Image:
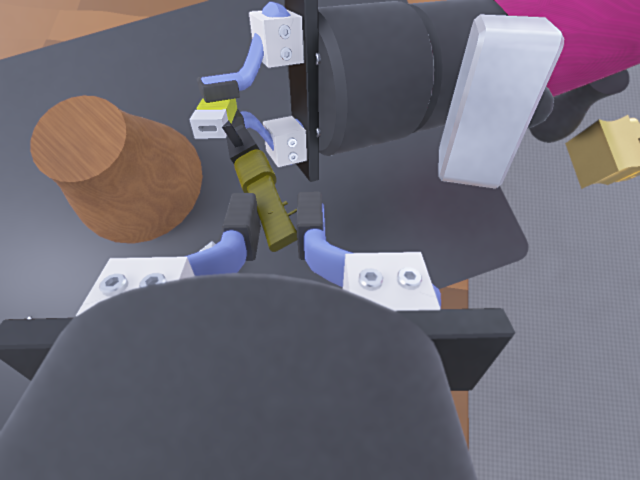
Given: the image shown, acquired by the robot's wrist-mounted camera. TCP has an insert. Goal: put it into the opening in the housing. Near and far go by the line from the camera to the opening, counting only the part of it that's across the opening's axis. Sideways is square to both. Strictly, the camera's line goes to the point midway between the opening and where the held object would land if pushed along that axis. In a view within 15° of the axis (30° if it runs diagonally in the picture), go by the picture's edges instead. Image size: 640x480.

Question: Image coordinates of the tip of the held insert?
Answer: (236, 129)
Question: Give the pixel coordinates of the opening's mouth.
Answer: (207, 129)
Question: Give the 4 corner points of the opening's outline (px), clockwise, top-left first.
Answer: (198, 126), (216, 125), (217, 131), (199, 132)
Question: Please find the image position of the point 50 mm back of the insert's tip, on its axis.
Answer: (270, 208)
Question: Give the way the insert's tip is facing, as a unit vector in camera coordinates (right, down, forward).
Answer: [-0.36, -0.68, 0.63]
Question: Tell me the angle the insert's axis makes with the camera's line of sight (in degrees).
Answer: 28°
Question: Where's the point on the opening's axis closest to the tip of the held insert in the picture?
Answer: (206, 132)
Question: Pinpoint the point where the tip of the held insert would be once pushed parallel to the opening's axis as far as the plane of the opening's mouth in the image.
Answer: (237, 126)
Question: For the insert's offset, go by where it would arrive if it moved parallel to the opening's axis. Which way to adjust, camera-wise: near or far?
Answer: Far.
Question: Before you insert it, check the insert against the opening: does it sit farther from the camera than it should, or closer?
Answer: Closer
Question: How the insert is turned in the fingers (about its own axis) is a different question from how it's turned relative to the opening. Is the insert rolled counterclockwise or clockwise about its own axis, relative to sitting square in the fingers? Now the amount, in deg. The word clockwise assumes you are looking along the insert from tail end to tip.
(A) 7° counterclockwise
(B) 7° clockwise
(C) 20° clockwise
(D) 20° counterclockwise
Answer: D
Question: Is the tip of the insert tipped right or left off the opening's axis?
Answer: left
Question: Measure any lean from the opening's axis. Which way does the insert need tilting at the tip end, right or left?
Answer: Right
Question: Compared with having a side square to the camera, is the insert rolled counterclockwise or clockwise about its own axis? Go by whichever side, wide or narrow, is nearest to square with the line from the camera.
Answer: counterclockwise
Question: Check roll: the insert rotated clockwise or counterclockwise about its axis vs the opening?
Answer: counterclockwise
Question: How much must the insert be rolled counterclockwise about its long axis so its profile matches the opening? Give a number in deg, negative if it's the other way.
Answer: -21
